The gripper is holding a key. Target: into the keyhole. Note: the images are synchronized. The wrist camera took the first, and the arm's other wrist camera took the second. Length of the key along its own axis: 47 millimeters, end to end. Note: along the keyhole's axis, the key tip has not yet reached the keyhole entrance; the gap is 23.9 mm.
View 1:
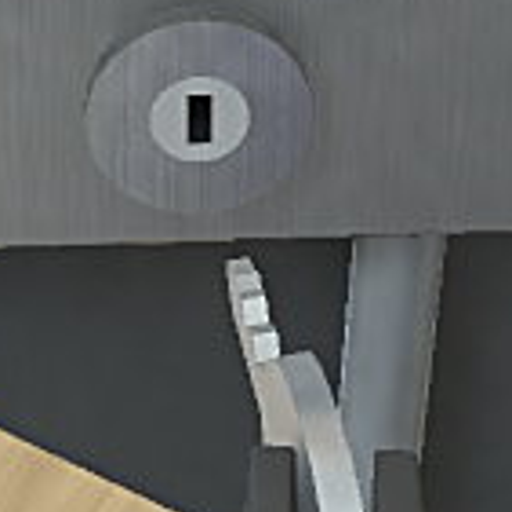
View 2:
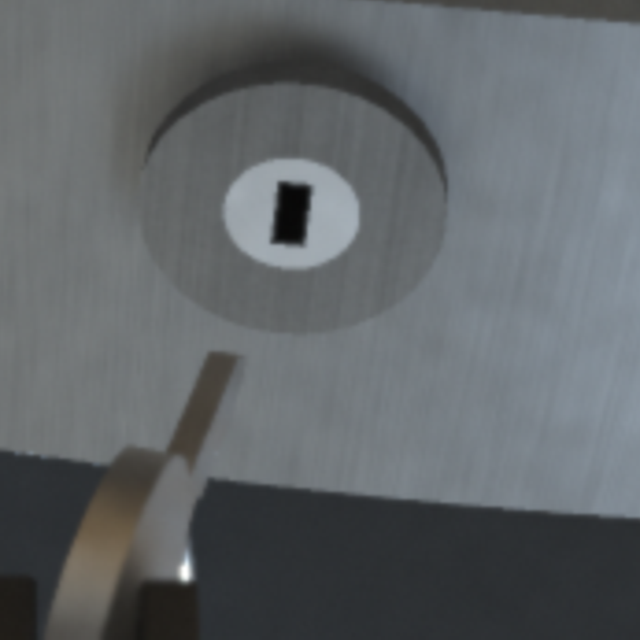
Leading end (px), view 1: [238, 266]
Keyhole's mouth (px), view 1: [199, 119]
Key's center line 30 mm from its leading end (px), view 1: [305, 498]
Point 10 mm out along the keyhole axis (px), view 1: [202, 171]
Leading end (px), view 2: [230, 362]
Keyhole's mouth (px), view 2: [291, 214]
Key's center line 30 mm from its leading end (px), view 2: [124, 615]
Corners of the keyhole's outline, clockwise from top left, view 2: [277, 180], [313, 184], [305, 246], [270, 243]
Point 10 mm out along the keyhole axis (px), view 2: [283, 280]
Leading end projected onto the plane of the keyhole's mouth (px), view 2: [256, 195]
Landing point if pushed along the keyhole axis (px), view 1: [226, 130]
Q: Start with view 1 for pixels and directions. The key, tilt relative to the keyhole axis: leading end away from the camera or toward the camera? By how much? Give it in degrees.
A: Toward, 1°
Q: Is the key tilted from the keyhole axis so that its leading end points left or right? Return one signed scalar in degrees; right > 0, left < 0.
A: -8
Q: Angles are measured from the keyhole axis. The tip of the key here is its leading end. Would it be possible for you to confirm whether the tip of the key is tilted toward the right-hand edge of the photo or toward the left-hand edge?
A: It is tilted toward the left-hand edge.
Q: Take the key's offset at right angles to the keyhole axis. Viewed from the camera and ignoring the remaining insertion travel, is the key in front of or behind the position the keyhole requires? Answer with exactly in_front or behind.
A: behind
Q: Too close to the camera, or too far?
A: Too far.
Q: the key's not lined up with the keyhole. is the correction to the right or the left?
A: to the left
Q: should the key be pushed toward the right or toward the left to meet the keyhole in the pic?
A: toward the left
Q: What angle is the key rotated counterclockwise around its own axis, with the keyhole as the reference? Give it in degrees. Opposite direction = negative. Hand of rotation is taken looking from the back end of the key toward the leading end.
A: 2
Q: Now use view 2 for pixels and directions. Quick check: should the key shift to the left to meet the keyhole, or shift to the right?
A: It should shift to the right.
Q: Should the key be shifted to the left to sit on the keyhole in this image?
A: No
